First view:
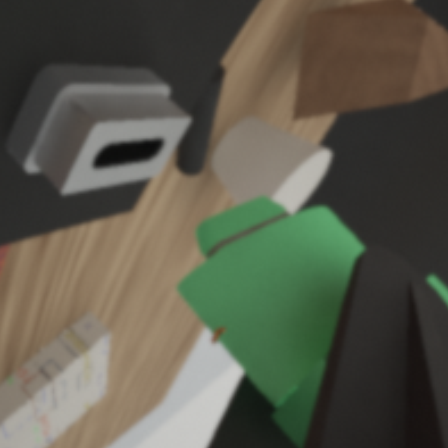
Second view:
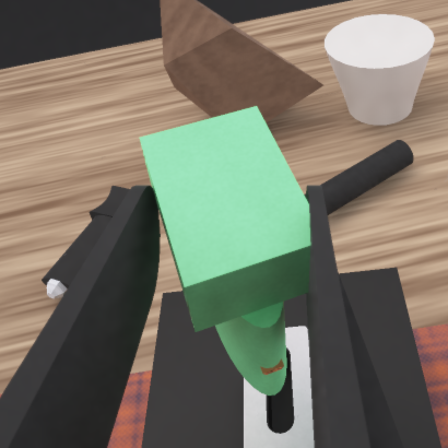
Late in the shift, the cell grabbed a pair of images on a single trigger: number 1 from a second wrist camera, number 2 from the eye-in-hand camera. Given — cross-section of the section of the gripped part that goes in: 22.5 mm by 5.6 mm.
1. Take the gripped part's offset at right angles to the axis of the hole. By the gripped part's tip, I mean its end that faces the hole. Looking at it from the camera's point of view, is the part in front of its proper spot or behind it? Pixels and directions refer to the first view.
front
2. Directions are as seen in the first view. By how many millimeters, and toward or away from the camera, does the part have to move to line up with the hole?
2 mm away from the camera.
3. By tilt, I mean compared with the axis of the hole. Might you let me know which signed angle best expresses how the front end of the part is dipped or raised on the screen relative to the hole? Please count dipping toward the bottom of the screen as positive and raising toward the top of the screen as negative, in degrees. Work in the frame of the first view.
-7°
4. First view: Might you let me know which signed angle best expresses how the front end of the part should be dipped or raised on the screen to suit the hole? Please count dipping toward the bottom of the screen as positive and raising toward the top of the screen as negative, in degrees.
+7°
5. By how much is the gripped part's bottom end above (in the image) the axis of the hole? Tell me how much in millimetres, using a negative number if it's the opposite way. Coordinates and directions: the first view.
4
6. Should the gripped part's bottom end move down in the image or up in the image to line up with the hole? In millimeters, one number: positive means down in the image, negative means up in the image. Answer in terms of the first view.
4
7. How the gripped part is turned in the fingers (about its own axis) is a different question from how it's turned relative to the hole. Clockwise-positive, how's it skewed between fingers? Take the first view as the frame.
-21°
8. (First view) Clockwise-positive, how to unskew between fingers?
+21°
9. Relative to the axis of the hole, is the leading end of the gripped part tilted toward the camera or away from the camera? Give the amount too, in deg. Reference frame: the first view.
4° away
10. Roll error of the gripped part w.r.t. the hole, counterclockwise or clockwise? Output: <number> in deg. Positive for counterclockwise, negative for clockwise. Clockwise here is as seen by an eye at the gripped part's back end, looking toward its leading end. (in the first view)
18
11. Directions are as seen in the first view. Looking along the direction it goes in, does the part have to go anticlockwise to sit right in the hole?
No
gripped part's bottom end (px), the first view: (231, 214)
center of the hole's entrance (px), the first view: (130, 152)
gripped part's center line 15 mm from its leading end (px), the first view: (281, 271)
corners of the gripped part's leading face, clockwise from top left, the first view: (200, 220), (268, 193), (259, 208), (192, 236)
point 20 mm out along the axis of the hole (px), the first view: (197, 214)
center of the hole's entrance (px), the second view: (279, 386)
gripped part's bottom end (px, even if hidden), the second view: (244, 324)
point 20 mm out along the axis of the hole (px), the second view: (269, 338)
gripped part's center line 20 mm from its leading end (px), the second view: (237, 274)
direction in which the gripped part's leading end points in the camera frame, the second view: [0.02, 0.73, 0.68]
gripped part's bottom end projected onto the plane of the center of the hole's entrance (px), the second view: (259, 387)
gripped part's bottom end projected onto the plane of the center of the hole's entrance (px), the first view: (141, 133)
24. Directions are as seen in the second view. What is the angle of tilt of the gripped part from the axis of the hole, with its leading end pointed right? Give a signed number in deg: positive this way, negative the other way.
-3
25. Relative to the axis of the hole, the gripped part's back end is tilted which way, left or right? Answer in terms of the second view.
right
